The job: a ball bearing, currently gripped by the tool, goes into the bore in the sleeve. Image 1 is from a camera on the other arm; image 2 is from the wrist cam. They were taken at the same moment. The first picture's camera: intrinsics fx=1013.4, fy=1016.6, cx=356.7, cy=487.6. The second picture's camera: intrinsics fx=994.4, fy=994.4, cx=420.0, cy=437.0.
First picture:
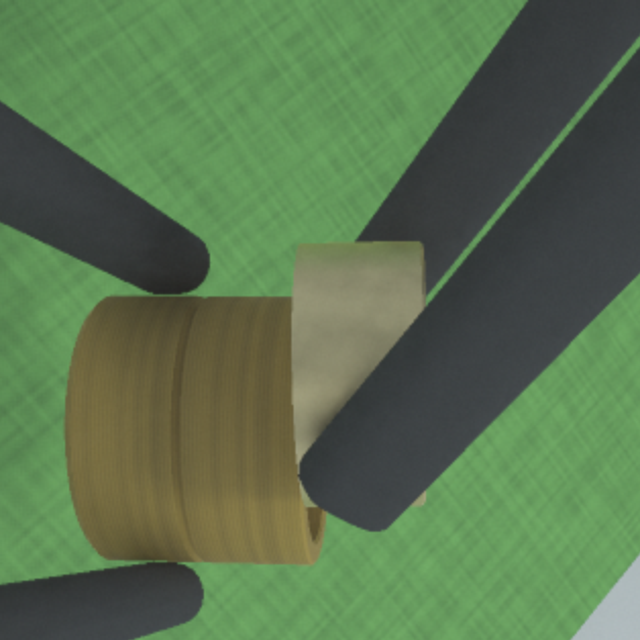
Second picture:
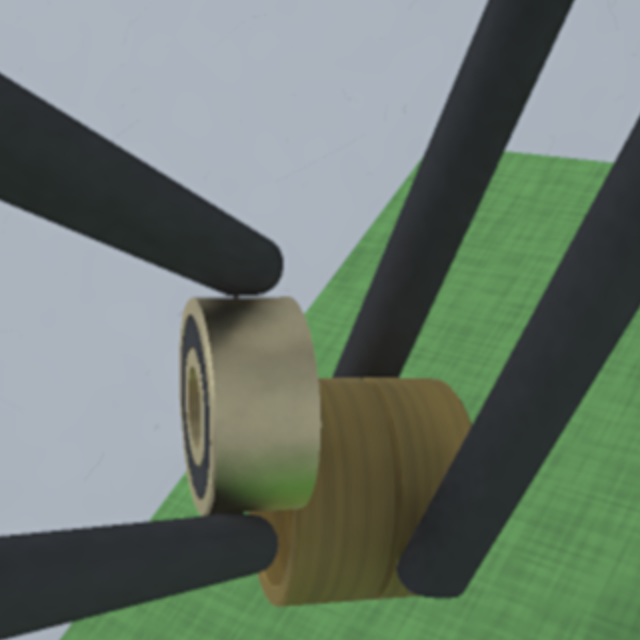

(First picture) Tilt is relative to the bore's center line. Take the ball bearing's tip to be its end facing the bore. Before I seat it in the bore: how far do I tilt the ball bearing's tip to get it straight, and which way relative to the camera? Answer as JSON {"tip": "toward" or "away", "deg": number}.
{"tip": "away", "deg": 2}
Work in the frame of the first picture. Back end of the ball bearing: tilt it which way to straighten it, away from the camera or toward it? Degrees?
Toward the camera, 2°
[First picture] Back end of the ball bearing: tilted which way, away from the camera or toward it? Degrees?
Away from the camera, 2°
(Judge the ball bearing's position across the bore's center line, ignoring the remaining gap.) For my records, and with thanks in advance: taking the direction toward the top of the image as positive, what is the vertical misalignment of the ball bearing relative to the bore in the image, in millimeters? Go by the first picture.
+5.6 mm
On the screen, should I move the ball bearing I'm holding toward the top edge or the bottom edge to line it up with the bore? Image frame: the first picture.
bottom
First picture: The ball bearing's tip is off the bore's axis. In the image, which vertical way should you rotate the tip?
Up
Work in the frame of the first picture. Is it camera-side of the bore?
Yes.
